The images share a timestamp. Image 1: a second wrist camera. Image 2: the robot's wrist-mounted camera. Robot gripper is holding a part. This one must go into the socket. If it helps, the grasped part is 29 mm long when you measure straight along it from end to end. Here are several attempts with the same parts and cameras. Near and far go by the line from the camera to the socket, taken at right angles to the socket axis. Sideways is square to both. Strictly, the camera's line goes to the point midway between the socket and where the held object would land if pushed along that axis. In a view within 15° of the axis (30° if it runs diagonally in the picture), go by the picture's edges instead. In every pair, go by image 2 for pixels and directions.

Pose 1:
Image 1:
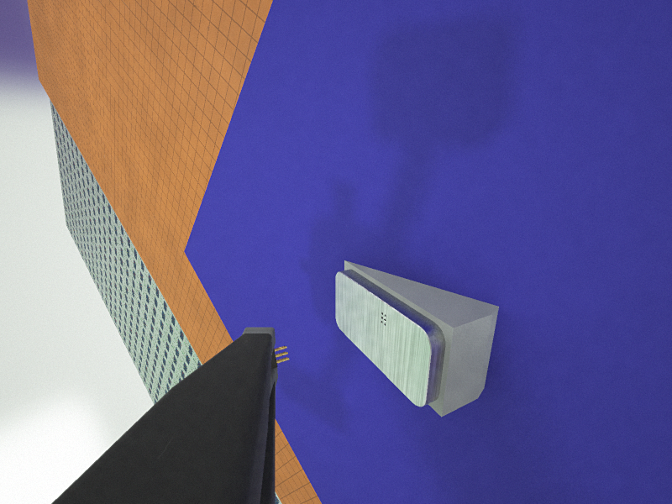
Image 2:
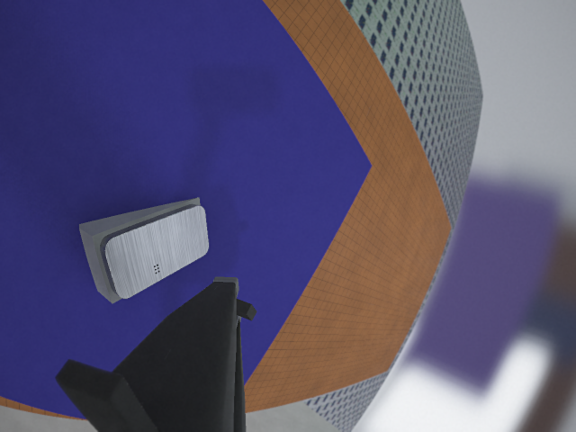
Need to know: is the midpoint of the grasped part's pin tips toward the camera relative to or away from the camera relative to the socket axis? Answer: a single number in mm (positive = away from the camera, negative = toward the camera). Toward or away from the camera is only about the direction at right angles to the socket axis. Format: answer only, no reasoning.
-2.3
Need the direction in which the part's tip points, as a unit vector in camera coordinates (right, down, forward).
[-0.88, -0.15, 0.44]
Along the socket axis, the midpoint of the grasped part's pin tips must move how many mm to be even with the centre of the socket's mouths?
54.5 mm

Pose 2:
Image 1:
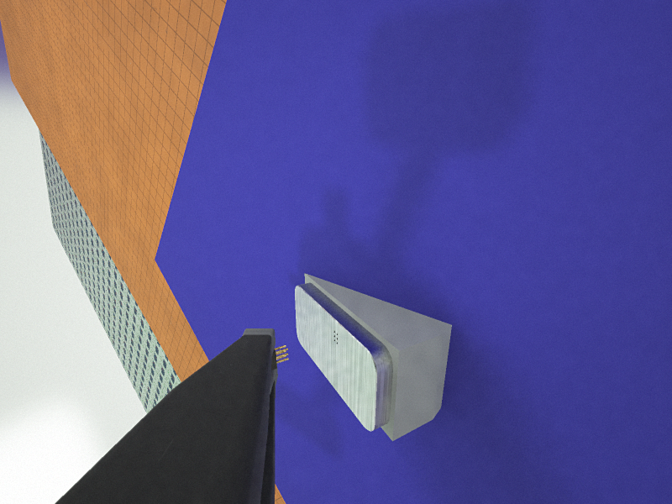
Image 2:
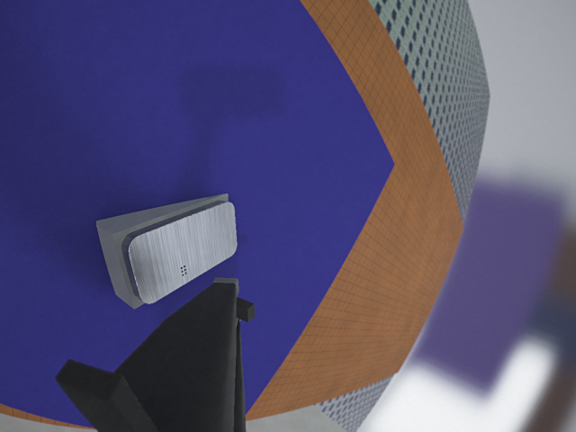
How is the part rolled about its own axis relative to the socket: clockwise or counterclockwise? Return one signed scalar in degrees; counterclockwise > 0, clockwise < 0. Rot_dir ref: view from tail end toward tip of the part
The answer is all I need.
0
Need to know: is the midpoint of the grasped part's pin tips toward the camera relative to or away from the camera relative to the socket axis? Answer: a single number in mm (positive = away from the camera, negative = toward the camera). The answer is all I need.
-0.6
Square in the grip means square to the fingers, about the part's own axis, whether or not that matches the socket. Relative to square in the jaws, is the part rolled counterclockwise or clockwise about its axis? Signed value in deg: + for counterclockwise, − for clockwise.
0
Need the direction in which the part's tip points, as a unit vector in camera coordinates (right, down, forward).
[-0.87, -0.16, 0.46]
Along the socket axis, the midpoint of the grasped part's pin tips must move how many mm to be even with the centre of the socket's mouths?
28.1 mm
